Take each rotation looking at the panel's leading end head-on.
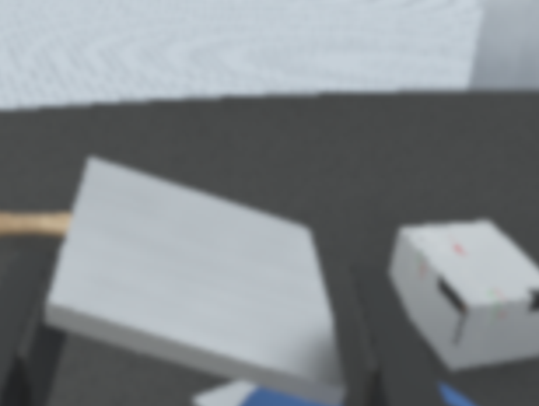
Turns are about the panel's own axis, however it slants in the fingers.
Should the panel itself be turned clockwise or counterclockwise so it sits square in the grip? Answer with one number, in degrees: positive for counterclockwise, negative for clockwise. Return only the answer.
-18.0
